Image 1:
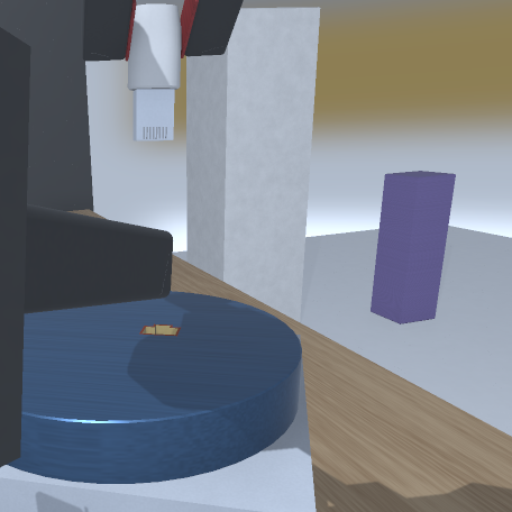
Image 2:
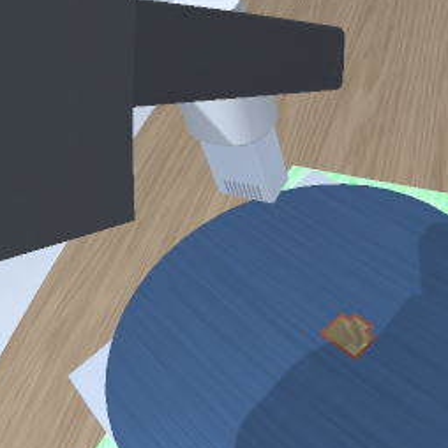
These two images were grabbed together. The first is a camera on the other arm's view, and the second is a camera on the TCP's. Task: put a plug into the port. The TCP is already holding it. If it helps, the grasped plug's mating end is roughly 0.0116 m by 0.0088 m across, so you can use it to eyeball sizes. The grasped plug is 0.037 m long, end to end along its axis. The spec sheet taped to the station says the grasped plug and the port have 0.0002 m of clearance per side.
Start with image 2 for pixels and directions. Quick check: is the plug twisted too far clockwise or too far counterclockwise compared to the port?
counterclockwise
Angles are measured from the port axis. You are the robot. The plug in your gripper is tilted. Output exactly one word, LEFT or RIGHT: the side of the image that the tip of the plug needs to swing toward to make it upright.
RIGHT
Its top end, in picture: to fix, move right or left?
left
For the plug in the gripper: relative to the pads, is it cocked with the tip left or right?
Left
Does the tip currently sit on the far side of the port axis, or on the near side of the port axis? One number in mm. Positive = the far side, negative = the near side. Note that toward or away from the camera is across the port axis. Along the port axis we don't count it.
-4
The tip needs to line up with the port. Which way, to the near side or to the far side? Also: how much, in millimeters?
Far side, 4 mm
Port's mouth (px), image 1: (160, 330)
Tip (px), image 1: (152, 140)
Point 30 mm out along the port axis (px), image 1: (158, 249)
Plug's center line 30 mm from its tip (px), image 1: (154, 35)
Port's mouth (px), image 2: (348, 335)
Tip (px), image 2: (254, 186)
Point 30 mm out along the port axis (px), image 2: (324, 273)
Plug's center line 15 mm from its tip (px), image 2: (233, 123)
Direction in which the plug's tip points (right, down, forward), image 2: [0.17, 0.79, 0.59]
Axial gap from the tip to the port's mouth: 67 mm
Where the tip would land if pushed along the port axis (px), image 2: (329, 356)
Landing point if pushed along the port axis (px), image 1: (157, 338)
